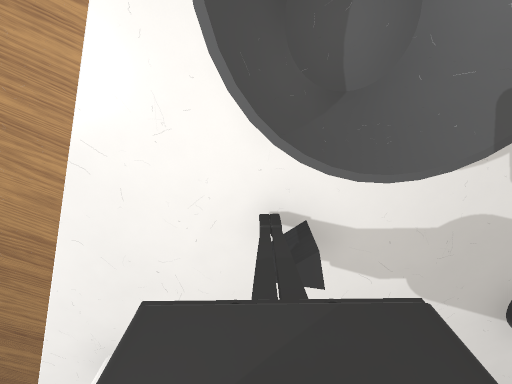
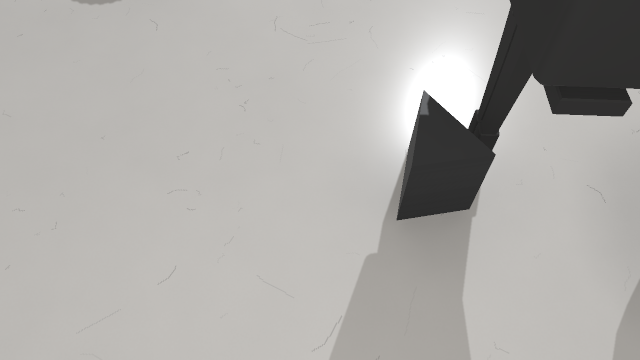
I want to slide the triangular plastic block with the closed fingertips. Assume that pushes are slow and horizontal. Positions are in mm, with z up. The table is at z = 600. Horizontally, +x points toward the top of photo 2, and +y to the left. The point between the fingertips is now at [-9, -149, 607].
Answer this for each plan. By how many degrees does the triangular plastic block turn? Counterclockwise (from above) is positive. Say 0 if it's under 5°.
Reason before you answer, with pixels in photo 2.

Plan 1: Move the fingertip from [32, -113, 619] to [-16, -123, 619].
Center of mass: [433, 165]
Path: [392, 63] to [424, 142]
The line of the push goes through the center of mass.
That leaves almost no lever to turn it.
Answer: 0
